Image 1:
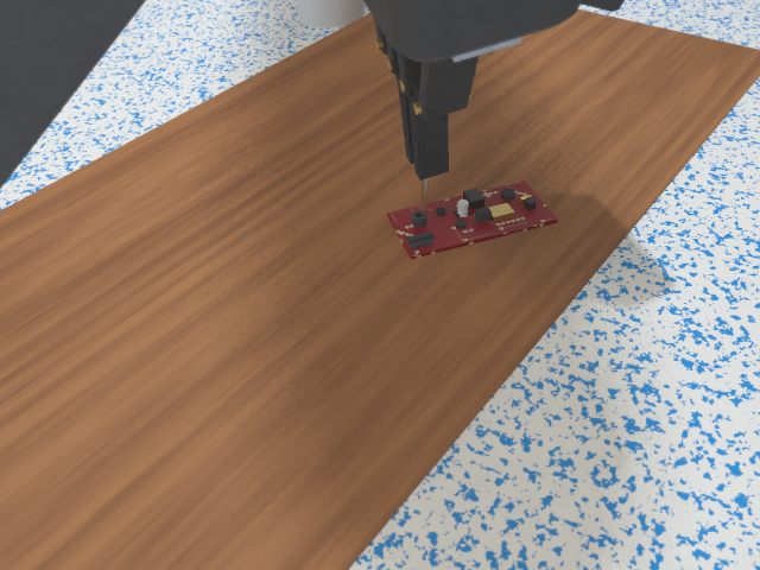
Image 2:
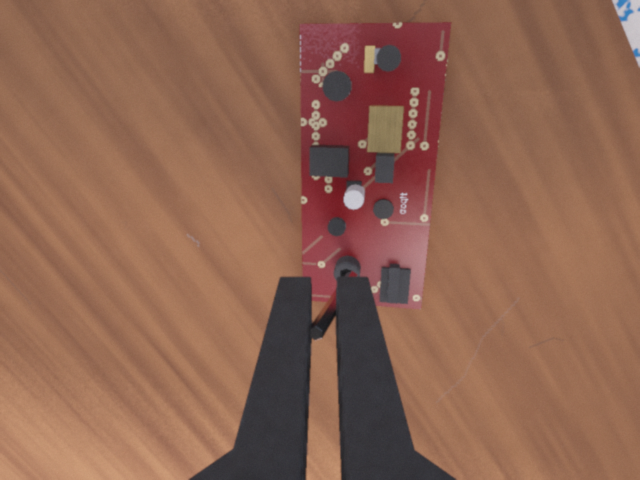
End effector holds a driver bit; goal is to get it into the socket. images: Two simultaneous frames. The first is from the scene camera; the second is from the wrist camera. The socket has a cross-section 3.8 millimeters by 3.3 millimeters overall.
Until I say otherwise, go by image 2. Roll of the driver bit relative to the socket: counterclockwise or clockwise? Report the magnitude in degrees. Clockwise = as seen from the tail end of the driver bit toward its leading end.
0°
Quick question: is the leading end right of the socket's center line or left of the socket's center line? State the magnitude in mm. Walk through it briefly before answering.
Leading end at x=352, y=276, socket at x=346, y=274
Gap along the axis ≈ 4.1 mm
Pushed straight in, it lands at x=353, y=269
Its miss has a component of 5.6 px right
Scale that way ≈ 3.79 px/mm
Offset = 5.6 / 3.79 = 1.5 mm
Final answer: right, 1.5 mm
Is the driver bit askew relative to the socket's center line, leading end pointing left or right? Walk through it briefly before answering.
Leading end at x=352, y=276
30 mm back along its center line: x=318, y=328
If it were straight, that would be at x=340, y=345
The difference has a component of 24.2 px left
At about 5.3 px/mm, that's 24.2 / 5.3 = 4.6 mm
Its tail end leans asin(4.6 / 30) = 9° that way, so its leading end points right
Final answer: right
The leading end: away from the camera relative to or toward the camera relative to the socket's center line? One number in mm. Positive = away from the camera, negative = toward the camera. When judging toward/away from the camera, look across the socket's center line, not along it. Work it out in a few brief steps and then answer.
Image 2: leading end at x=352, y=276, socket at x=346, y=274
Image 1: leading end at x=423, y=209, socket at x=418, y=214
Let g be the gap along the axis, d the offset away from image 2's camera, and s the offset to the right in image 2
s ≈ 1.5 mm
In image 2 it looks 0.1 mm out along the axis: 0.44 g + 0.9 d - 0.01 s = 0.1
In image 1 it looks 2.6 mm out along the axis: 0.79 g - 0.12 d - 0.6 s = 2.6
Solving: g = 4.1 mm, d = -1.9 mm
Final answer: -1.9
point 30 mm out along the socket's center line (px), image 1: x=418, y=159
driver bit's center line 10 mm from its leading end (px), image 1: x=424, y=189
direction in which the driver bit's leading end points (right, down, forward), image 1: [-0.01, 0.83, 0.55]
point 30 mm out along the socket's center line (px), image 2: x=333, y=339
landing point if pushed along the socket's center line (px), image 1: x=423, y=216
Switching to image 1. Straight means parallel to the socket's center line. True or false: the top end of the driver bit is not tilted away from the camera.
False
